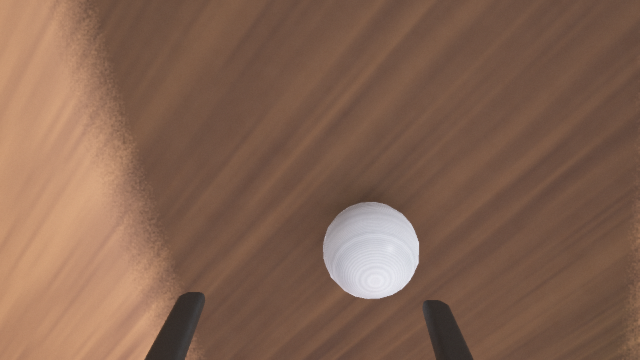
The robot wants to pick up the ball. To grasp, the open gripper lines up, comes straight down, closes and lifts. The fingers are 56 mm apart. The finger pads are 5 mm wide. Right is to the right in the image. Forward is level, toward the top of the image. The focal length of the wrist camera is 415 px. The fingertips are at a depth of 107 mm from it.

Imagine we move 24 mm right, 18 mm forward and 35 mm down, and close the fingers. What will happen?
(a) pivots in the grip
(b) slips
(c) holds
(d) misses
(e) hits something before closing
d
